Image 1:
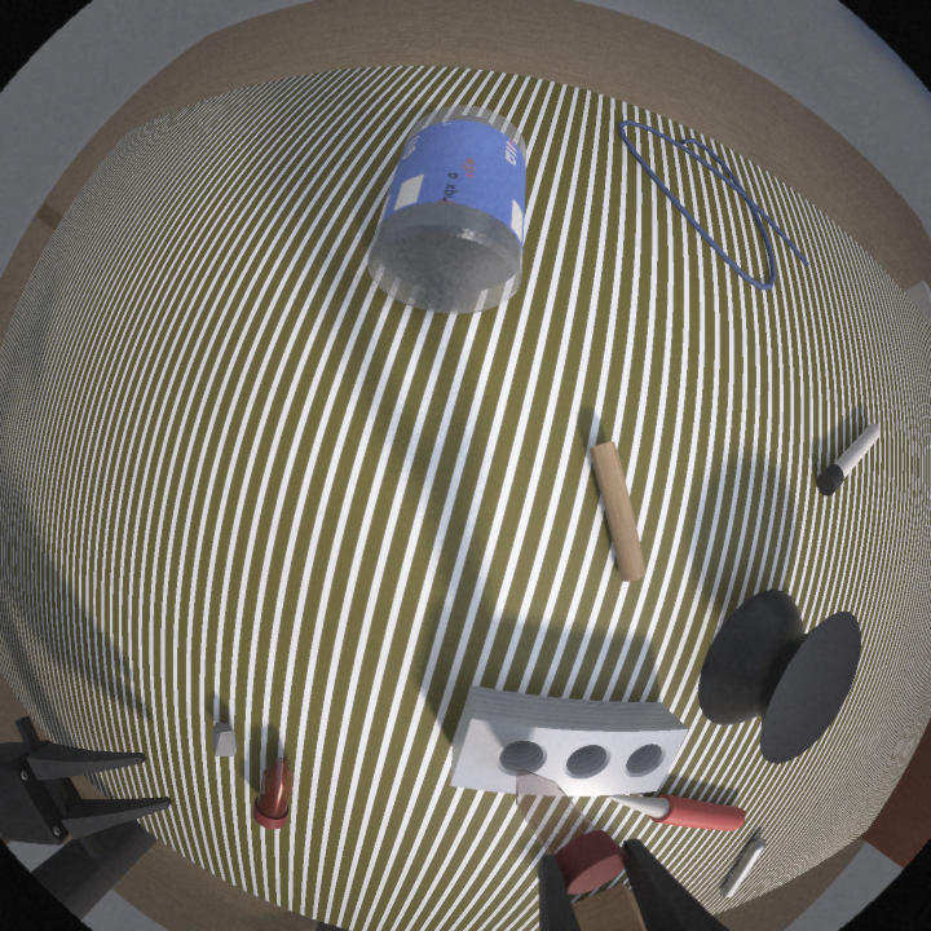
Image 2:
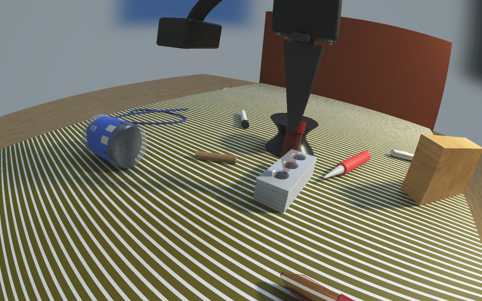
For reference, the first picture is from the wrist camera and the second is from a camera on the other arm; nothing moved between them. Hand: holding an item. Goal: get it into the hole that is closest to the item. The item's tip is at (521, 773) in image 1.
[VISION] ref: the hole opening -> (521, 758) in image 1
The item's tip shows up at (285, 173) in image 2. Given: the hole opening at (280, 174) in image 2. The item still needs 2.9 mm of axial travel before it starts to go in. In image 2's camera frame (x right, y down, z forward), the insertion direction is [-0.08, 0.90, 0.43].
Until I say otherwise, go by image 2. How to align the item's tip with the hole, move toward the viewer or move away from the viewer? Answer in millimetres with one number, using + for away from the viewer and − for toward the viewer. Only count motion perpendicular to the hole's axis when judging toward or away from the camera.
0.8
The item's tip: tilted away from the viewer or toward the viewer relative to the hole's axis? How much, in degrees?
toward, 16°
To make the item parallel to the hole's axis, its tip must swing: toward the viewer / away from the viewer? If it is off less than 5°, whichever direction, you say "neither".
away
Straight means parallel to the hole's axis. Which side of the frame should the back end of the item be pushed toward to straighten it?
Left
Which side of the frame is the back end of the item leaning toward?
Right
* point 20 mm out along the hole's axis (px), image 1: (530, 795)
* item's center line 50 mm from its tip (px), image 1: (597, 872)
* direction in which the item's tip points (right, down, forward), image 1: [-0.28, 0.08, 0.96]
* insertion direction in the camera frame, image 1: [0.00, 0.10, 0.99]
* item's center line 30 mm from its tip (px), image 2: (292, 142)
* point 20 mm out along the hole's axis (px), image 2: (283, 155)
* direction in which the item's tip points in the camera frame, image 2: [-0.19, 0.97, 0.18]
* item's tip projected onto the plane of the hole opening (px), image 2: (284, 175)
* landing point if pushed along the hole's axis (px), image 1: (520, 768)
